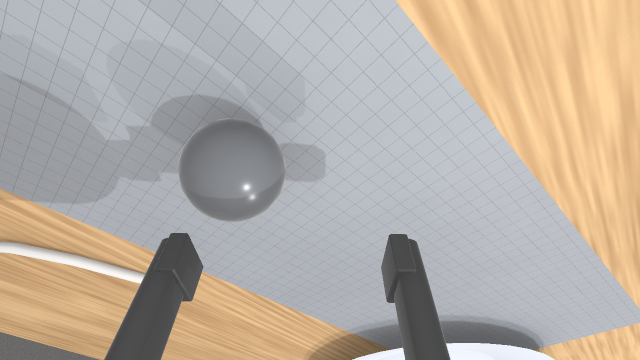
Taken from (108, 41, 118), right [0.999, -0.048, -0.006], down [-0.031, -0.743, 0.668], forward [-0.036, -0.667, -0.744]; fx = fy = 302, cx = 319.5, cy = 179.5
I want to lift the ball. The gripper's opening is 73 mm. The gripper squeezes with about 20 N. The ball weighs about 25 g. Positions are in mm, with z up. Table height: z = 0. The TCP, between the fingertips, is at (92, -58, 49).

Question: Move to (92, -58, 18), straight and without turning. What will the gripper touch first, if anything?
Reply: The ball

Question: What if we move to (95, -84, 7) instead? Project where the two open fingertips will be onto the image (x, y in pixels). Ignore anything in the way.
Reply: (242, 214) and (375, 215)

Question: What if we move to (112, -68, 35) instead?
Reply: (258, 235) and (422, 236)

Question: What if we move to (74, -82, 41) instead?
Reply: (181, 267) and (338, 268)

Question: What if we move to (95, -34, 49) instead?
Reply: (185, 209) and (402, 210)

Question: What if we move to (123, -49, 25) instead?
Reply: (280, 189) and (452, 190)

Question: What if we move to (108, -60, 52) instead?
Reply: (238, 259) and (428, 260)

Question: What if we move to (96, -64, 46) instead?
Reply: (214, 253) and (391, 254)
